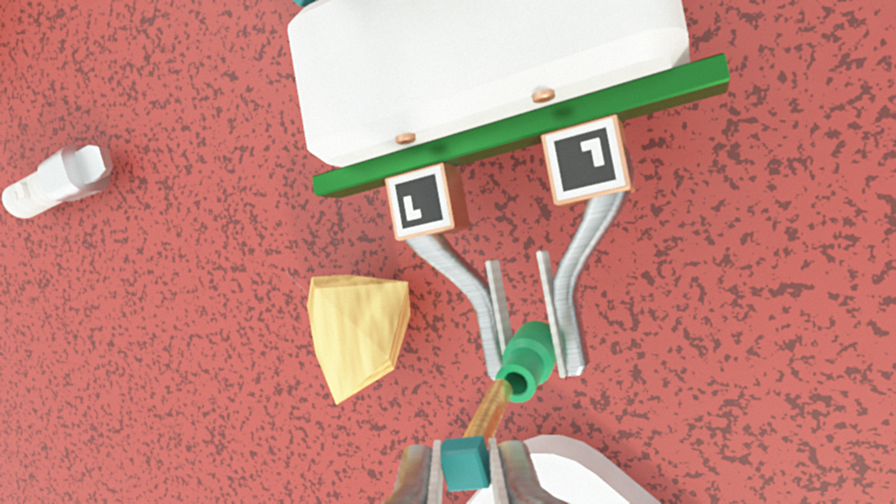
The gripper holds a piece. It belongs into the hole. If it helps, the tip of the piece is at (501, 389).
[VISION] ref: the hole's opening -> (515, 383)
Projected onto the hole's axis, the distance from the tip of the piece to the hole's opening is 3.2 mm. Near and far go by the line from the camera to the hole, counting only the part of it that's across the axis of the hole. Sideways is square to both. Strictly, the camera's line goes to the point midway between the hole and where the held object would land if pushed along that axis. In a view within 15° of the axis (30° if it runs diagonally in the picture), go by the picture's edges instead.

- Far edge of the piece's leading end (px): (496, 398)
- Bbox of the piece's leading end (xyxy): [489, 379, 512, 400]
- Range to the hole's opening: 12.4 cm
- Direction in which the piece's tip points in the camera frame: [0.30, -0.21, 0.93]
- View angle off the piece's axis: 29°
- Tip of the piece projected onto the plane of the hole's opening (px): (505, 382)
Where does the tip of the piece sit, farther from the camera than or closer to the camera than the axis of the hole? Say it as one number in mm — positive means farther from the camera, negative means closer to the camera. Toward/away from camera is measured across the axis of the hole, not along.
1.1
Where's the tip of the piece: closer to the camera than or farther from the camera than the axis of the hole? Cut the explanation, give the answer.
Farther
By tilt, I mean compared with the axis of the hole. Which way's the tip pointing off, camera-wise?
Away from the camera.
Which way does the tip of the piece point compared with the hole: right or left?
Left
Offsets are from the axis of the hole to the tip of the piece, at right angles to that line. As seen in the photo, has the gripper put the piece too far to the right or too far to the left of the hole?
It has put it too far to the left.
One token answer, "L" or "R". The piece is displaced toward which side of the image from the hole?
L
